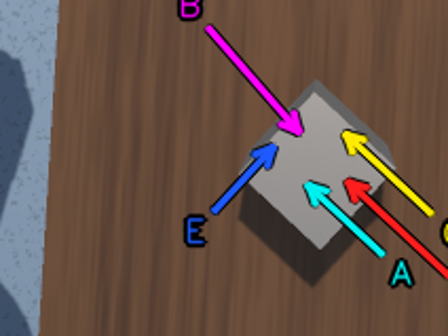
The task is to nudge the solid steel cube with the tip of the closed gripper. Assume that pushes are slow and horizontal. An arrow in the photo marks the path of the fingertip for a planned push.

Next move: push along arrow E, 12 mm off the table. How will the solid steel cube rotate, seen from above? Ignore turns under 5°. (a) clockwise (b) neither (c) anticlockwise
a
